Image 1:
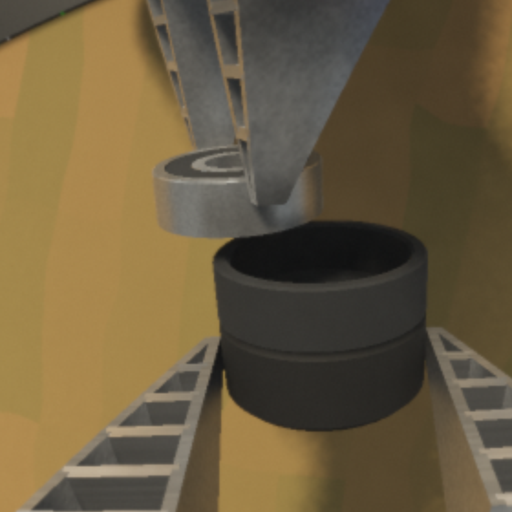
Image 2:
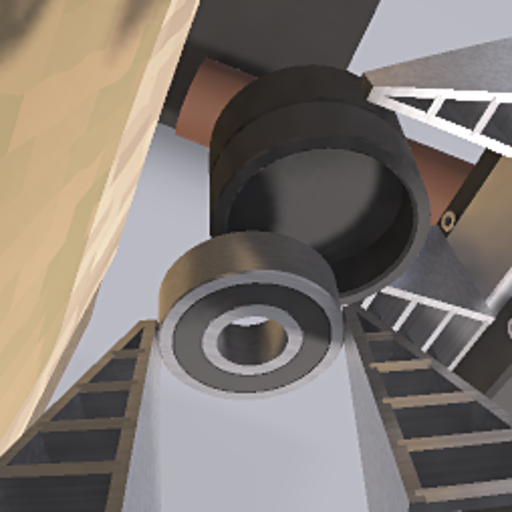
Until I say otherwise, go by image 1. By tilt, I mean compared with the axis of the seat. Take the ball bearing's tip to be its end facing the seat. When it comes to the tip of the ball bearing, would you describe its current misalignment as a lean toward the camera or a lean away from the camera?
Away

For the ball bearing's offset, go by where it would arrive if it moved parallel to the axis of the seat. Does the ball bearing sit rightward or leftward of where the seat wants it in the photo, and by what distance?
Leftward, 13 mm

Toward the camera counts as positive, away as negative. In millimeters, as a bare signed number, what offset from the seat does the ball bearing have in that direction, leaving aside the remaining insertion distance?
-8

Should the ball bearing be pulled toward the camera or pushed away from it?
pulled
